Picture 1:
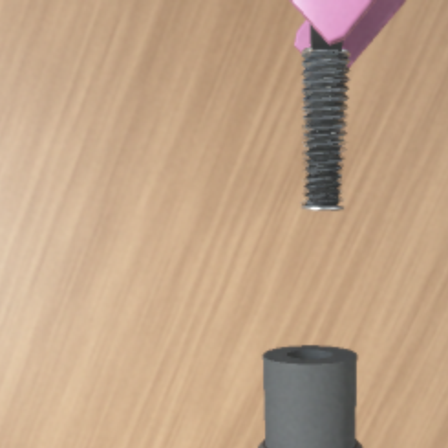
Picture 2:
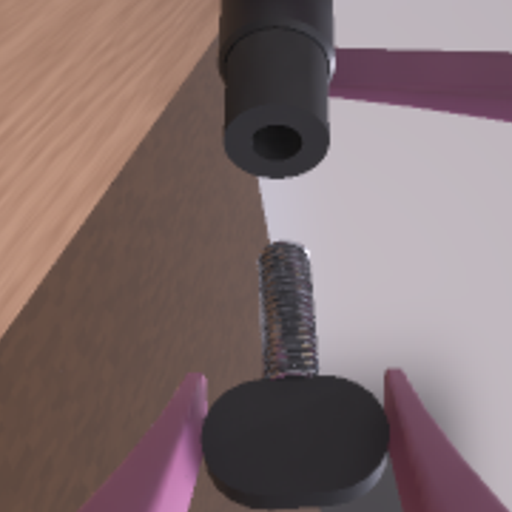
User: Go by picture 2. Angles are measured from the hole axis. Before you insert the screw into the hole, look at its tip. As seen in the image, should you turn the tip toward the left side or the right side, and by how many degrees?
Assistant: The right side, 2.6 degrees

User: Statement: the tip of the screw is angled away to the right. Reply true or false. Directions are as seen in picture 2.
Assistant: false

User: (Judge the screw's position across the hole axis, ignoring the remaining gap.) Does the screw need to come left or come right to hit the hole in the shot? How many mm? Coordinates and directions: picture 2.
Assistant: Left, 1.1 mm

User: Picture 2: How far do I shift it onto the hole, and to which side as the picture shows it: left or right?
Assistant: 1.1 mm to the left

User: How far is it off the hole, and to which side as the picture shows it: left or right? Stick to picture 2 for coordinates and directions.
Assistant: 1.1 mm to the right

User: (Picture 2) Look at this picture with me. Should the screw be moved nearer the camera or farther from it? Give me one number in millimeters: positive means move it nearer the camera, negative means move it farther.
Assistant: -2.4 mm
